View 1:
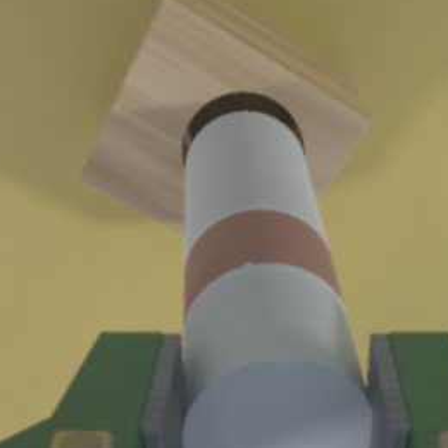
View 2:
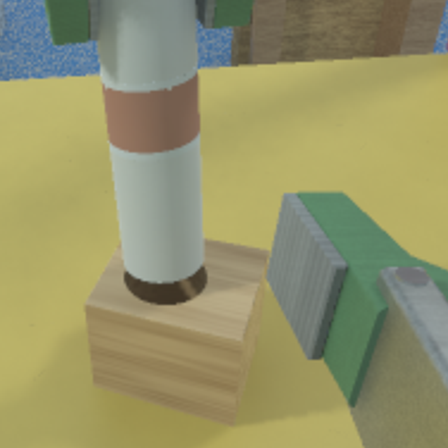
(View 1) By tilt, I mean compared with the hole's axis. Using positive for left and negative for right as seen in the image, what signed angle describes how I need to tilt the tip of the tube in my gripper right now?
-2°
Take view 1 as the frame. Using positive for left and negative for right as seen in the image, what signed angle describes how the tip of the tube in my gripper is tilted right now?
2°
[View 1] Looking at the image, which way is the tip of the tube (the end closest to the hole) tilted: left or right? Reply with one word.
left
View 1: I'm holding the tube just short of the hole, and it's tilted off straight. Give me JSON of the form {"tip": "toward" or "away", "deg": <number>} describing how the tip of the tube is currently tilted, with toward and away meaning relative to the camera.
{"tip": "toward", "deg": 4}
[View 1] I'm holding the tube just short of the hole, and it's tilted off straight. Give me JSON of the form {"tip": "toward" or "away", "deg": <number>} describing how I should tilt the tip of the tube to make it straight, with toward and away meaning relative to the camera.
{"tip": "away", "deg": 4}
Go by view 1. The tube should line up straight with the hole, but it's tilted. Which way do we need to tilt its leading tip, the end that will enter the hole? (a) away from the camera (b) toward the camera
a
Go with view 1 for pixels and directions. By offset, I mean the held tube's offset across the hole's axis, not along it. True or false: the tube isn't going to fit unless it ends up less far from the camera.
True
